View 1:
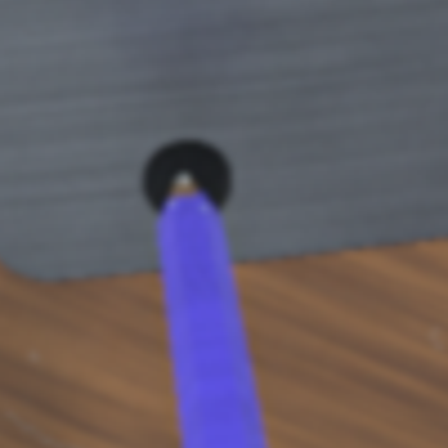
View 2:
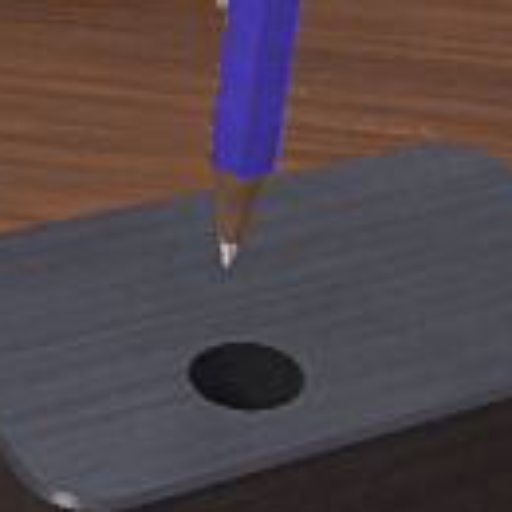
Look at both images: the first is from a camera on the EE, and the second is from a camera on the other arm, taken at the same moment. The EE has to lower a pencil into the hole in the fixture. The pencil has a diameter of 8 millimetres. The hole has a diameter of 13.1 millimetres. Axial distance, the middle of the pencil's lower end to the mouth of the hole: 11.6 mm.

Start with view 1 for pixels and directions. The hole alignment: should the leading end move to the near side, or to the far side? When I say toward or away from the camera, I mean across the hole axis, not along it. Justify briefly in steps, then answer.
View 1: leading end at (182, 179), hole at (187, 181)
View 2: leading end at (226, 264), hole at (246, 375)
Let g be the gap along the axis, d the offset away from view 1's camera, and s the offset to the right in view 1
s ≈ -0.7 mm
In view 1 it looks -0.3 mm out along the axis: 0.4 g + 0.91 d = -0.3
In view 2 it looks 12.0 mm out along the axis: 0.81 g - 0.51 d + 0.28 s = 12.0
Solving: g = 11.6 mm, d = -5.4 mm
Final answer: far side

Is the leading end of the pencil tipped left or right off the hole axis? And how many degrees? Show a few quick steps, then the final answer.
Leading end at (182, 179)
50 mm back along its center line: (212, 368)
If it were straight, that would be at (190, 363)
The difference has a component of 21.7 px right
At about 9.3 px/mm, that's 21.7 / 9.3 = 2.3 mm
Its rear end leans asin(2.3 / 50) = 3° that way, so its leading end points left
Final answer: left, 3 degrees
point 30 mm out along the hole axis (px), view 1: (192, 276)
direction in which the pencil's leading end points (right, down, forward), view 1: [-0.01, -0.22, 0.98]
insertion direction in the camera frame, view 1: [0.04, -0.21, 0.98]
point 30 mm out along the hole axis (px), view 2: (267, 137)
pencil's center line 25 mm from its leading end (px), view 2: (255, 57)
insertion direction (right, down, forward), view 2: [-0.07, 0.83, 0.55]
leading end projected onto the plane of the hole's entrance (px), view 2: (219, 350)
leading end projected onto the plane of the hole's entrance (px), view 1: (180, 145)

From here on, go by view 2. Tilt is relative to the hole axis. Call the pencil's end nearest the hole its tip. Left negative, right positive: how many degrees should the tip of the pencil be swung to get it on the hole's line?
3°

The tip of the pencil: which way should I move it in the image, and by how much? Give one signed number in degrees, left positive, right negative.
-3°
